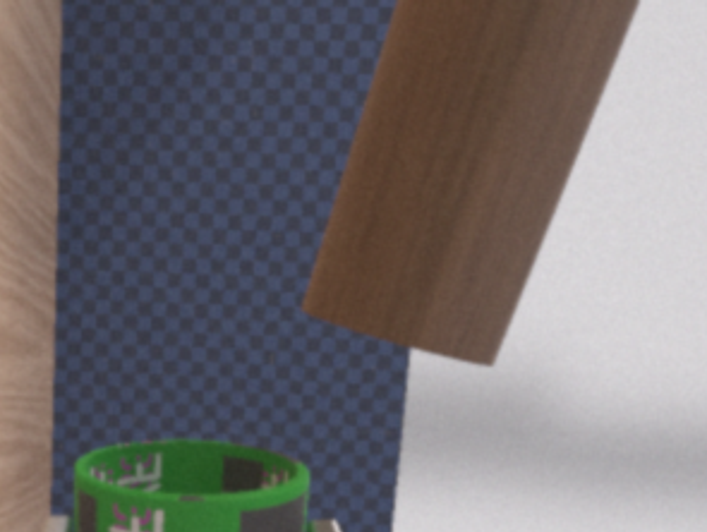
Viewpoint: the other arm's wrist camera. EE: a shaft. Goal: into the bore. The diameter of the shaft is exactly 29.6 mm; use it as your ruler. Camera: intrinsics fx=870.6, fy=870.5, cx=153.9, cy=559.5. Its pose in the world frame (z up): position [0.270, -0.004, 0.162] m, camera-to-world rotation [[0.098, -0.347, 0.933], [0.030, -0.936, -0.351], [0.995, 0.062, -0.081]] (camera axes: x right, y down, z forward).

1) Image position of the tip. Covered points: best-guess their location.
[395, 336]

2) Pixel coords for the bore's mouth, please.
[190, 465]

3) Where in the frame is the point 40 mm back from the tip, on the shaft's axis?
[501, 40]

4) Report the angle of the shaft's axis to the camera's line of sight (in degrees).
86°

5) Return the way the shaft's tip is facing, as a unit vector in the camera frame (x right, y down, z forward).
[-0.25, 0.90, 0.37]

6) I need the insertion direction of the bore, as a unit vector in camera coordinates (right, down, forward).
[-0.01, 0.94, 0.35]

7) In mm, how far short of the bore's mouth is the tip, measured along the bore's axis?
16.5 mm

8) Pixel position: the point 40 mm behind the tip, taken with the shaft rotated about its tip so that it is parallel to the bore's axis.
[428, 30]

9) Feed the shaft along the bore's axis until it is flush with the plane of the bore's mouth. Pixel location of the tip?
[384, 444]

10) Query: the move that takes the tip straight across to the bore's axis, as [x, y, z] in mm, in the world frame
[-18.0, -0.5, -29.3]

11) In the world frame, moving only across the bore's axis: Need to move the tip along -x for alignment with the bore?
Yes

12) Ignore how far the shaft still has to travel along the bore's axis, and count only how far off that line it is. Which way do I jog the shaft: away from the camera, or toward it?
toward

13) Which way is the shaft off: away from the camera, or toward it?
away

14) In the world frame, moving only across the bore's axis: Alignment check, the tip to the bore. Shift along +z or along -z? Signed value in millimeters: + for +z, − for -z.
-29.3

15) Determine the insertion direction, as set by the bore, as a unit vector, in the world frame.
[0.00, -1.00, 0.02]
